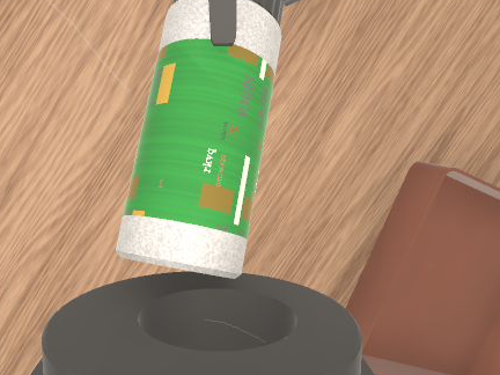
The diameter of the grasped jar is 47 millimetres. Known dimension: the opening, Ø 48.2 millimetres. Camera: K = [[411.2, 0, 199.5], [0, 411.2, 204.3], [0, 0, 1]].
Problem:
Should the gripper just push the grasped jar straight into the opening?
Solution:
No. Swing the grasped jar's tail end 11 degrees left and 15 degrees toward the camera, pivoting on its leading end. Move the grasped jar 13 mm right and 27 mm toward the camera. Then push it straight in.
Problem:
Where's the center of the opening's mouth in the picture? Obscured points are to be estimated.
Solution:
(216, 314)
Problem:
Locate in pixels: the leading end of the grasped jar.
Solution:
(177, 267)
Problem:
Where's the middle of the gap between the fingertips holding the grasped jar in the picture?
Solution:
(219, 62)
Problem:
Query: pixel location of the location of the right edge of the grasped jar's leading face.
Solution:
(234, 278)
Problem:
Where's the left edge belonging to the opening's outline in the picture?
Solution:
(138, 314)
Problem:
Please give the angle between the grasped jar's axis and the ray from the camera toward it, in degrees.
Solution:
89 degrees
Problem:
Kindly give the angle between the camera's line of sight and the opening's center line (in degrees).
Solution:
68 degrees
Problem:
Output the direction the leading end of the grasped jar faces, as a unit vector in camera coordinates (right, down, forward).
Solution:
[-0.18, 0.97, -0.15]
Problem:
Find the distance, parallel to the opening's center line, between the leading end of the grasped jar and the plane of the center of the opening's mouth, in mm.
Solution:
7 mm
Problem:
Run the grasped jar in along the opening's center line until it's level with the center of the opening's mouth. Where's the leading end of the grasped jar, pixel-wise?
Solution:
(177, 286)
